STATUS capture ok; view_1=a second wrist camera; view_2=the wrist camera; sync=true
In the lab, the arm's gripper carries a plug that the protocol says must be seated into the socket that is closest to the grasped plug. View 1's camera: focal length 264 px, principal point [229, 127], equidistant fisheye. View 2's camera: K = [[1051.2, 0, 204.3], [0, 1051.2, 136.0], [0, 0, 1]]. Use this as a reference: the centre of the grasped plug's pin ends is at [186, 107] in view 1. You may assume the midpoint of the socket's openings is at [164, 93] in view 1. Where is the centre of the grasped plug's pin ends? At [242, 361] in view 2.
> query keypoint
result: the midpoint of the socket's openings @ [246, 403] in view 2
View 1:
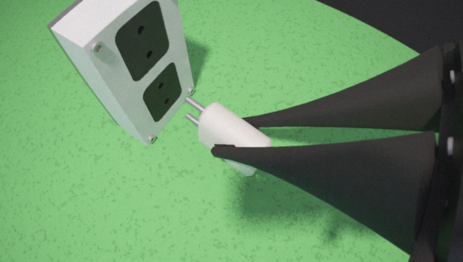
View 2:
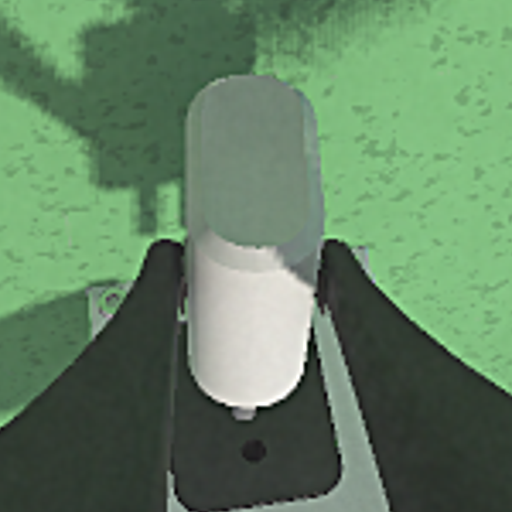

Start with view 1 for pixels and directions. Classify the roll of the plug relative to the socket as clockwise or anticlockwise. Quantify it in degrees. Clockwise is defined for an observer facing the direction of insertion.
7 degrees clockwise
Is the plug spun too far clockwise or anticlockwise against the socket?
clockwise
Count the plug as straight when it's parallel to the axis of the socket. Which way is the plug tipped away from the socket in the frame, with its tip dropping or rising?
rising
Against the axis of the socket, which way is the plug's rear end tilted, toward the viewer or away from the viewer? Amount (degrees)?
1 degree away
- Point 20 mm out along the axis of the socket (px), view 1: [187, 107]
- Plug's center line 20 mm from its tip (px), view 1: [210, 124]
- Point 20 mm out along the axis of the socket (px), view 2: [241, 360]
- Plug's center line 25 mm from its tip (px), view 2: [246, 287]
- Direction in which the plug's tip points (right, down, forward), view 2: [0.00, 0.65, 0.76]
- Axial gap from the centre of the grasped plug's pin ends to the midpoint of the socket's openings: 19.8 mm
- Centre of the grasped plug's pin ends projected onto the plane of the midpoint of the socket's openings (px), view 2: [246, 404]
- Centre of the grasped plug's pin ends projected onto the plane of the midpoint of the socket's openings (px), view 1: [164, 93]
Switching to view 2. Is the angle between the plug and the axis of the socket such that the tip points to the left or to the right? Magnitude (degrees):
4 degrees left
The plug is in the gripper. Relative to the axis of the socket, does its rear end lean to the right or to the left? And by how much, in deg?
4 degrees right
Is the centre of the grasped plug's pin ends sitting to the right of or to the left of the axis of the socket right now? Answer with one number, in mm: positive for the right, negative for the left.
0.1
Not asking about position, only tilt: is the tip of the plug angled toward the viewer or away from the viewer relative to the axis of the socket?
Toward
